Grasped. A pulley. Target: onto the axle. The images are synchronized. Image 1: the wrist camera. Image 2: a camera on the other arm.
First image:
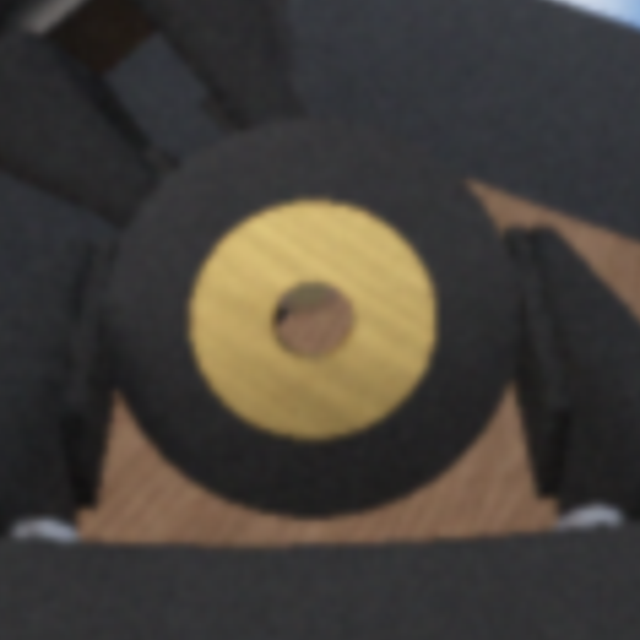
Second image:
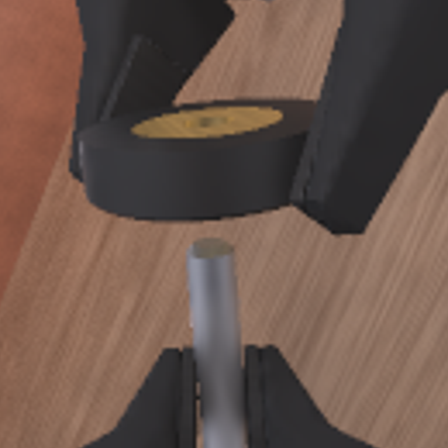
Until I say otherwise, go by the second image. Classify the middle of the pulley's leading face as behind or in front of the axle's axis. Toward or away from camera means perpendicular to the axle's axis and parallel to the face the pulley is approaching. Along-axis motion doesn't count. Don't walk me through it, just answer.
Behind

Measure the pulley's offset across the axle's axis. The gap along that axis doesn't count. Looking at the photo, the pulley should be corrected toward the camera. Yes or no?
Yes
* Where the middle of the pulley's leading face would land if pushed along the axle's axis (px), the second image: (218, 236)
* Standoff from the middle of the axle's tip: 8.4 mm
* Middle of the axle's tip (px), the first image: (305, 282)
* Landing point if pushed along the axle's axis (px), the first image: (313, 310)
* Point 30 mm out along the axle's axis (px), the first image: (303, 301)
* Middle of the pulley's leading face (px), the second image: (213, 183)
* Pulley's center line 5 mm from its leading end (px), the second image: (210, 151)
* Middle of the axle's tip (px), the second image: (209, 242)
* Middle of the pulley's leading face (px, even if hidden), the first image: (313, 316)
